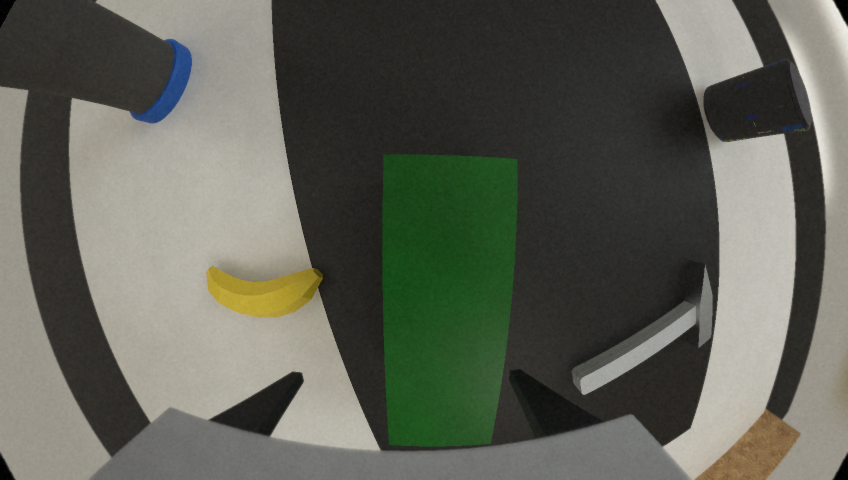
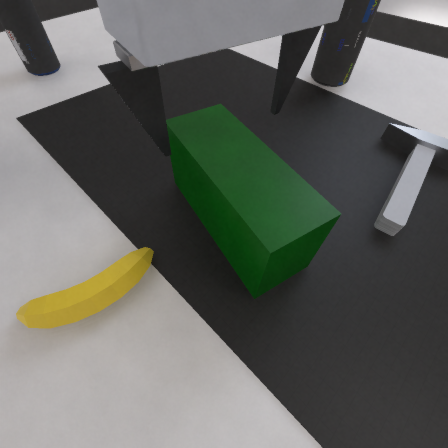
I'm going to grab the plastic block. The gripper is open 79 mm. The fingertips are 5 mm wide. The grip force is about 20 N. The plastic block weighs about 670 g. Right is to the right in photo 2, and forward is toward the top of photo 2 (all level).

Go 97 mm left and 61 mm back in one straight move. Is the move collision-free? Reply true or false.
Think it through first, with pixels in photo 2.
Path of the gripper's tip: (225, 131) to (28, 200)
Height above the table: 114 mm to 114 mm
Nothing is in the way.
Answer: true
